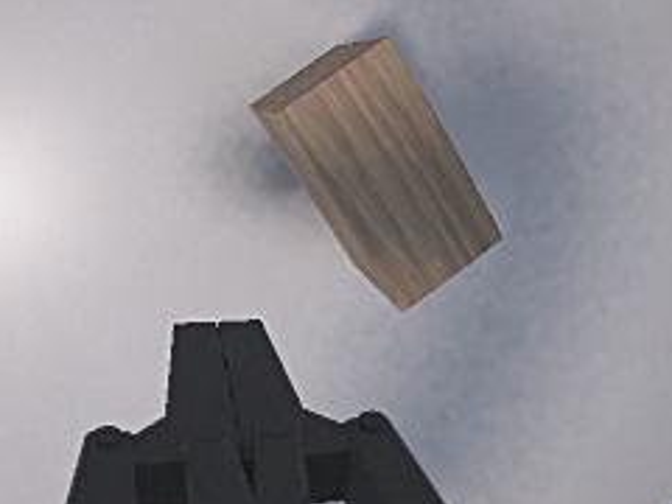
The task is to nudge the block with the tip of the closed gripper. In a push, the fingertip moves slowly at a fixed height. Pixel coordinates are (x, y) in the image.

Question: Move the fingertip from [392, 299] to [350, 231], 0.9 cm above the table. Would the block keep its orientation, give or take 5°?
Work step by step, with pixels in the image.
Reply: In the image, it goes mostly up.
The center of mass is at [368, 166]. Projected to the push's height, it's at [352, 158].
The push's line passes left of the center of mass.
Pushing up, left of the center of mass, turns it clockwise.
Answer: No.
